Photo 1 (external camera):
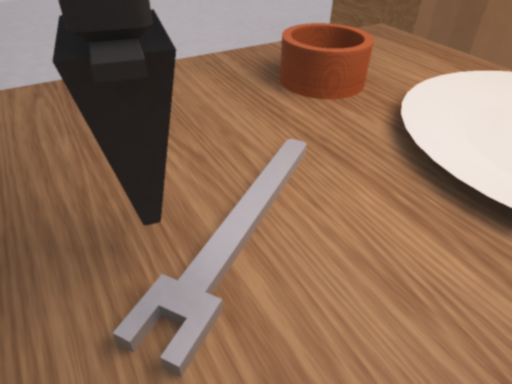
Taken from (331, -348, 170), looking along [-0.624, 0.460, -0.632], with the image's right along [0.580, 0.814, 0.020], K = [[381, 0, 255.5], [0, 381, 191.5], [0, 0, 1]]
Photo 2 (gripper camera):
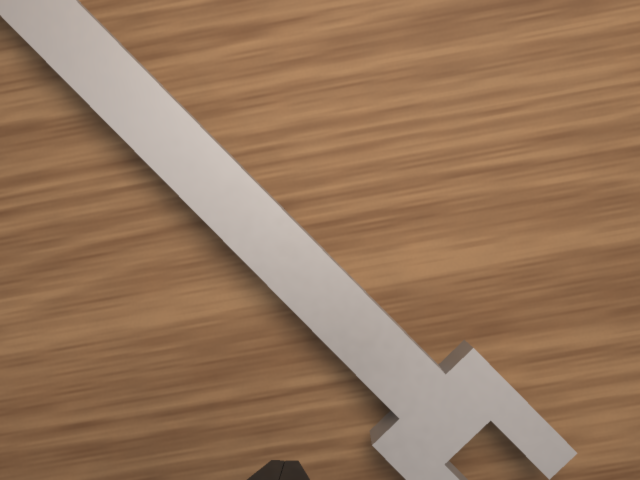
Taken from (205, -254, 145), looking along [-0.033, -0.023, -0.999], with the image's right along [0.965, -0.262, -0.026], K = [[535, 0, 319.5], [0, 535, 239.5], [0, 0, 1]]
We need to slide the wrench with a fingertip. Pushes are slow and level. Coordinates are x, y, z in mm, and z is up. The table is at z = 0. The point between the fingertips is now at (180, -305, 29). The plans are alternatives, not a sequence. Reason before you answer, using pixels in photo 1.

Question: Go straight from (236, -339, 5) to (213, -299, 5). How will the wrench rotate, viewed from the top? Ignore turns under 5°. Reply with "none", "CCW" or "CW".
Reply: Center of mass: (237, 229)
Path: (140, 363) to (196, 285)
The line of the push goes through the center of mass.
That leaves almost no lever to turn it.
Answer: none

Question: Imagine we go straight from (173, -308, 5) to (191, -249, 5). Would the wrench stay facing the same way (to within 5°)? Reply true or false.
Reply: Center of mass: (237, 229)
Path: (149, 246) to (250, 223)
Looking along the push, its line passes 2 mm left of the center of mass.
That leaves almost no lever to turn it.
Answer: true

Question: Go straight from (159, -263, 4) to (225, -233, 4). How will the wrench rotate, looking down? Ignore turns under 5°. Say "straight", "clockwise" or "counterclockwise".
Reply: Center of mass: (237, 229)
Path: (204, 204) to (305, 247)
Looking along the push, its line passes 8 mm left of the center of mass.
Pushing on the left turns it clockwise.
Answer: clockwise

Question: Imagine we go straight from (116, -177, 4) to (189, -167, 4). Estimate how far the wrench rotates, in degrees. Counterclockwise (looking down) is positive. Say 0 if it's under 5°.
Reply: Center of mass: (237, 229)
Path: (269, 138) to (340, 178)
Looking along the push, its line passes 90 mm left of the center of mass.
Pushing on the left turns it clockwise.
Answer: -25

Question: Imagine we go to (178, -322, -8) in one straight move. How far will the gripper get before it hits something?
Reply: Path of the gripper's tip: (151, 221) to (133, 276)
Height above the table: 29 mm to -8 mm
After 32 mm, a finger hits the table at (131, 270).
Answer: About 32 mm

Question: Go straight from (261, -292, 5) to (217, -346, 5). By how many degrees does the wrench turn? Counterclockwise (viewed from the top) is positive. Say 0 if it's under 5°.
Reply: Center of mass: (237, 229)
Path: (260, 347) to (109, 338)
Looking along the push, its line passes 76 mm left of the center of mass.
Pushing on the left turns it clockwise.
Answer: -19
